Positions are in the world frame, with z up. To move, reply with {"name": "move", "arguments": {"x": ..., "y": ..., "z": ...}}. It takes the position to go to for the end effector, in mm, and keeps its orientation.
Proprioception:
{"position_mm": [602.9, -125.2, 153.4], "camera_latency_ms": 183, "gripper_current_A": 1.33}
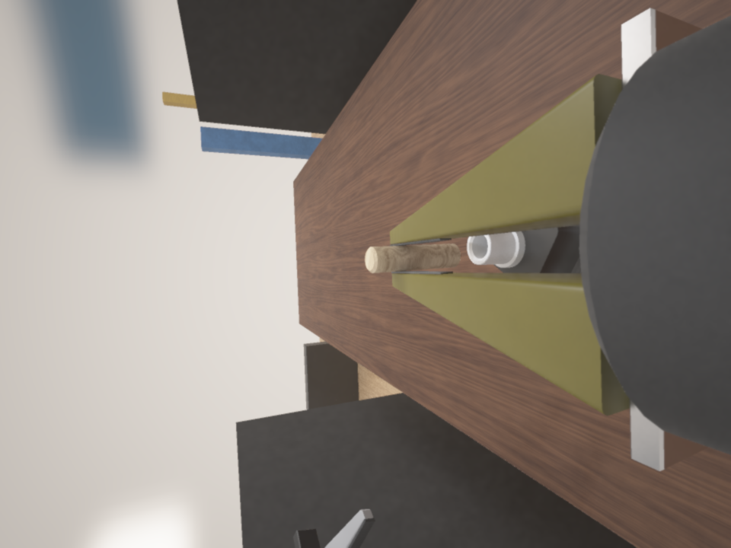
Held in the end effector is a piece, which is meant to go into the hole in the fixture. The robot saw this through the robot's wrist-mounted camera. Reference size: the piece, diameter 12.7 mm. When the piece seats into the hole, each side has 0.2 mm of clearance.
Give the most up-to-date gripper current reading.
1.33 A
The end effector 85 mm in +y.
{"name": "move", "arguments": {"x": 602.9, "y": -40.2, "z": 153.4}}
